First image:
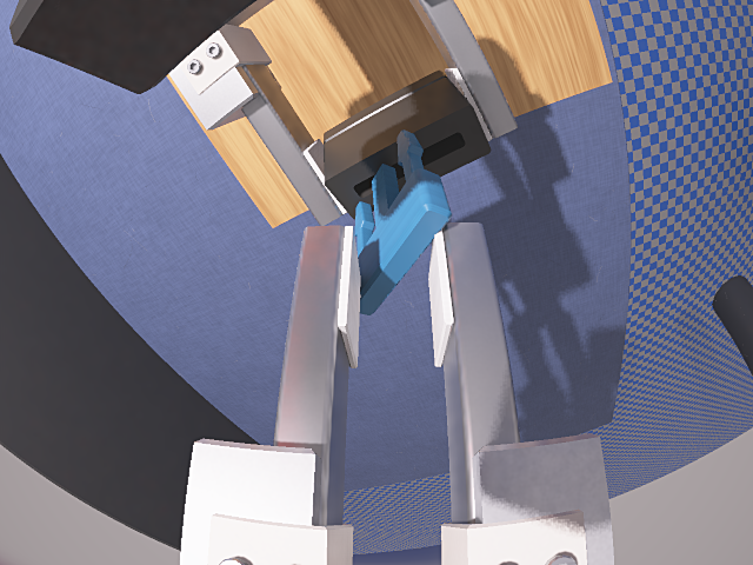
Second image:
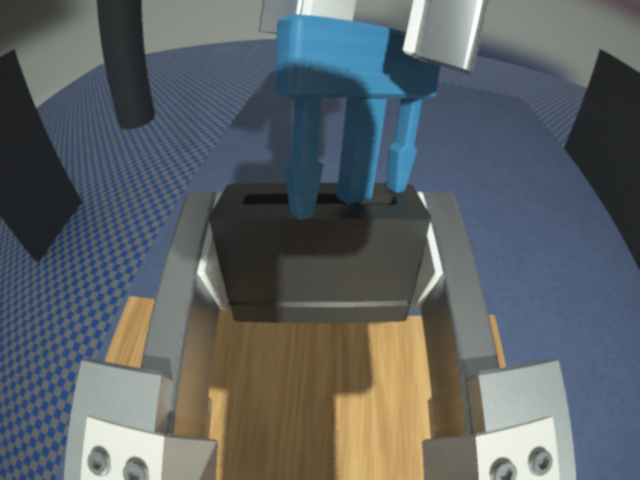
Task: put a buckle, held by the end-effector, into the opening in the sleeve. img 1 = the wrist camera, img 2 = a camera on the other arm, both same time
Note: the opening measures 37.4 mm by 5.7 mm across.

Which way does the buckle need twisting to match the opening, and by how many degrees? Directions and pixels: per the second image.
Clockwise, 35°
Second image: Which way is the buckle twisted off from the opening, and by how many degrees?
Counterclockwise, 35°
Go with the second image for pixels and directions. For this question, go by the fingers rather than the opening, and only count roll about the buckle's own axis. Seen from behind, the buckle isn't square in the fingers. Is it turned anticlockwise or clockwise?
clockwise
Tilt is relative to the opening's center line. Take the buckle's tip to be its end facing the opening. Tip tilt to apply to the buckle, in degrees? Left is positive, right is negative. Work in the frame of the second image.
-4°
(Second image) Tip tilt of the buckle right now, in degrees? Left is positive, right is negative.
+4°
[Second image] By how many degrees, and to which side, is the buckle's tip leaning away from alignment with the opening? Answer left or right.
4 degrees, left
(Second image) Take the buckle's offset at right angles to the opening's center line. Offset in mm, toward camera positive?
1.8 mm
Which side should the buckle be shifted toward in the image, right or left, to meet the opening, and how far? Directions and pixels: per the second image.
Left, 8.0 mm
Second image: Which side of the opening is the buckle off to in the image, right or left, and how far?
Right, 8.0 mm
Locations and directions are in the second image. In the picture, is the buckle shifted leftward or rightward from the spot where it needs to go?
It's shifted rightward.
